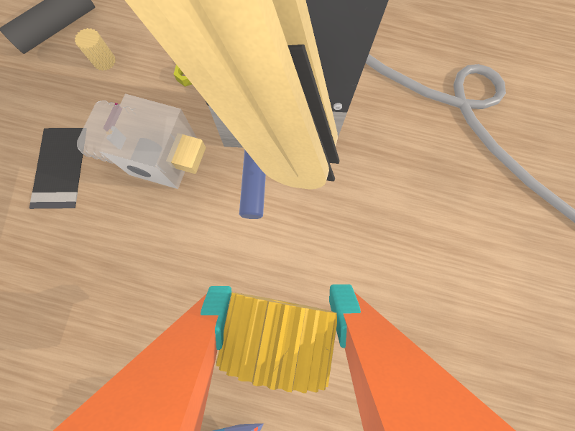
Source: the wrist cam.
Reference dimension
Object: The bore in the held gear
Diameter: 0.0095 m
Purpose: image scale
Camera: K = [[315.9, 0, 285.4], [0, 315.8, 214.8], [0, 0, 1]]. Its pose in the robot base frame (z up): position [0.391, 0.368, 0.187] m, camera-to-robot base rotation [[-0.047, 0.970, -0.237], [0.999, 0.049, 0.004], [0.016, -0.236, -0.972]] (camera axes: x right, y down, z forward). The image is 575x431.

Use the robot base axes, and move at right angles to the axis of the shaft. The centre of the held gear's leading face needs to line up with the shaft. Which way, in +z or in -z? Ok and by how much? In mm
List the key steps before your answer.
Move right ≈ -12.6 mm, along [0.00, 1.00, -0.05]
Move away from the camera ≈ -0.5 mm, along [0.00, -0.05, -1.00]
z: -12.6 × -0.05 + -0.5 × -1.0 = 1.1 mm
Answer: +z, 1.1 mm
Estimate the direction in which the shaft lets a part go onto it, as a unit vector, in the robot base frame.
[-1.00, 0.00, 0.00]
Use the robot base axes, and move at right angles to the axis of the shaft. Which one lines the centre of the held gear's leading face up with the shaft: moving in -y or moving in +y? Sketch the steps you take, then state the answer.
Move right ≈ -12.6 mm, along [0.00, 1.00, -0.05]
Move away from the camera ≈ -0.5 mm, along [0.00, -0.05, -1.00]
y: -12.6 × 1.0 + -0.5 × -0.05 = -12.6 mm
Answer: -y
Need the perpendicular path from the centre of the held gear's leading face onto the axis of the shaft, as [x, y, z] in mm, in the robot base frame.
[0.0, -12.6, 1.1]
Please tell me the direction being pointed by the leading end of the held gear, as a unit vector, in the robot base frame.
[-0.99, 0.14, 0.00]
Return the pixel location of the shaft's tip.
x=250, y=216
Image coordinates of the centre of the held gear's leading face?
x=284, y=302
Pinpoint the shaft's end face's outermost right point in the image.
x=261, y=217
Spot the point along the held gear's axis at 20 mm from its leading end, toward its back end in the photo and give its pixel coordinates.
x=272, y=369
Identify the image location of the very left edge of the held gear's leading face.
x=237, y=293
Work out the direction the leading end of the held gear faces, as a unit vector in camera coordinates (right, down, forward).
[0.18, -0.95, 0.23]
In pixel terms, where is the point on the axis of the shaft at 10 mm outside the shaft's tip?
x=248, y=246
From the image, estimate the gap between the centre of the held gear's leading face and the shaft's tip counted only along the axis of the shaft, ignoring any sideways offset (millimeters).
27.1 mm
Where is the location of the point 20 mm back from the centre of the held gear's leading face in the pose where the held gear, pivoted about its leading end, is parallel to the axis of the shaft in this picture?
x=281, y=370
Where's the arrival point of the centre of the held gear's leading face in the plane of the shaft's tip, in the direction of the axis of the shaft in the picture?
x=288, y=219
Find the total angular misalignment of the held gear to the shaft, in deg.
8 degrees
